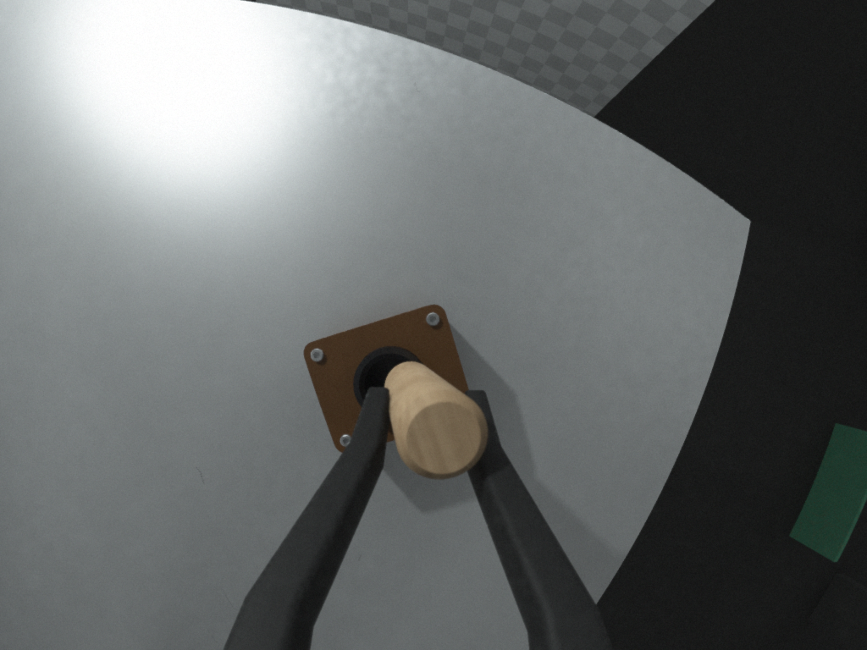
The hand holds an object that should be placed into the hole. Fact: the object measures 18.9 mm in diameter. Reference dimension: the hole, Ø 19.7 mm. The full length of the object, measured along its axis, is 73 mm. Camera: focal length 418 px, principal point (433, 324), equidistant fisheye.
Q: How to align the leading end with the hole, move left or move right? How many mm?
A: Left, 7.2 mm

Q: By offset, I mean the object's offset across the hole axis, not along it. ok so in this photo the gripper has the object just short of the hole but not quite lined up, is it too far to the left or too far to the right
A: too far to the right
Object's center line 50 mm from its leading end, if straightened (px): (413, 422)

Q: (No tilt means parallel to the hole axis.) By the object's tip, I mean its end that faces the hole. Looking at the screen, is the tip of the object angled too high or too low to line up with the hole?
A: Too low
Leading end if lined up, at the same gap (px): (390, 385)

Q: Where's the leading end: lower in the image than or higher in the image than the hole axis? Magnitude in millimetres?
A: Lower, 0.4 mm

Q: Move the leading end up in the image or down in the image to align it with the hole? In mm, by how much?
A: Up, 0.4 mm
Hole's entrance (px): (390, 385)
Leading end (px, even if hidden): (410, 386)
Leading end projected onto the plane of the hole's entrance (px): (410, 386)
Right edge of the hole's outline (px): (417, 385)
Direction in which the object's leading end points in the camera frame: [-0.15, 0.00, 0.99]
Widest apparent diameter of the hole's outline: 53 px
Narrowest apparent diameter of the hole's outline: 52 px
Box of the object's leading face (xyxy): [390, 366, 430, 406]

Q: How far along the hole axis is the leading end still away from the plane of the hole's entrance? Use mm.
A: Hard to tell from nearly end-on: roughly 0 to 11 mm. A side view would settle it.
